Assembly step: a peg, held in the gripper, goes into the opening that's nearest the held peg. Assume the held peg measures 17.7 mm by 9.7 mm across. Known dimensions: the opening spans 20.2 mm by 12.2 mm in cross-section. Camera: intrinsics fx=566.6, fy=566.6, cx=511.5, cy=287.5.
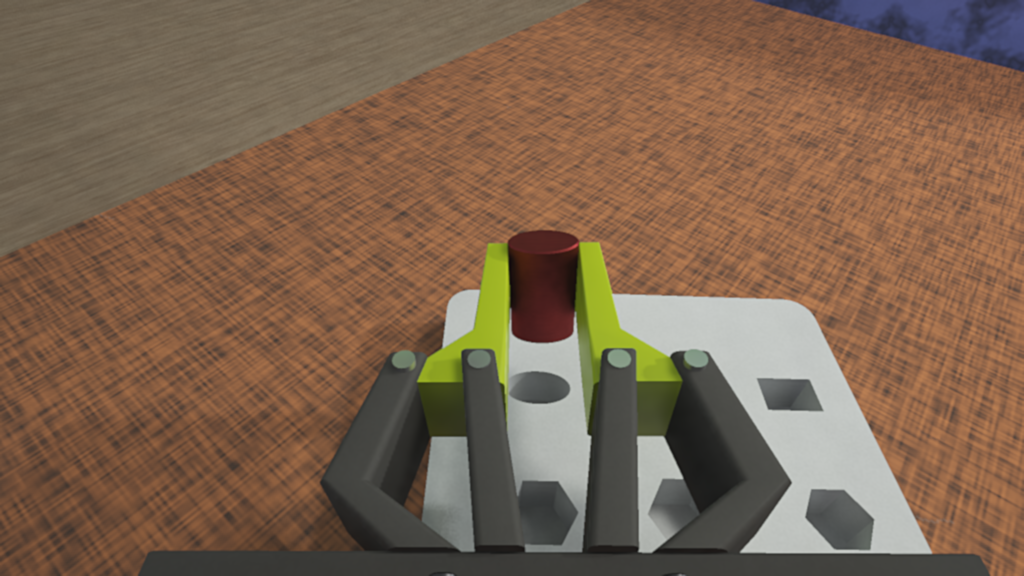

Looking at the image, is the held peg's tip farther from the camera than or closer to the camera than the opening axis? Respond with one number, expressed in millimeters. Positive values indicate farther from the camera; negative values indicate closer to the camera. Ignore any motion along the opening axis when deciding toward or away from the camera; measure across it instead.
4
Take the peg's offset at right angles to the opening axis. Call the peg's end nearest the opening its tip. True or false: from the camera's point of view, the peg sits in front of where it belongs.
False
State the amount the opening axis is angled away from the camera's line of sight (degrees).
35°
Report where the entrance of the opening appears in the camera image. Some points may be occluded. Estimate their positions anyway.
(537,387)
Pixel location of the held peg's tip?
(542,331)
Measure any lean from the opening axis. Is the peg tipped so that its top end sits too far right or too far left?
left
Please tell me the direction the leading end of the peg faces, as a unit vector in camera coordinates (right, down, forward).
[0.03, 0.75, 0.66]
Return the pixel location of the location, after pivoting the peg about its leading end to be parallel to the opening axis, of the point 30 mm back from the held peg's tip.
(551,251)
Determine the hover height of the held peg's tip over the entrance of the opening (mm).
22 mm
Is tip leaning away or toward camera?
toward
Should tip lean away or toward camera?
away
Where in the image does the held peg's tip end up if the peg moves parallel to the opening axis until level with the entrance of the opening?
(537,377)
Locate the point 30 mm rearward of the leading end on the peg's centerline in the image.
(543,247)
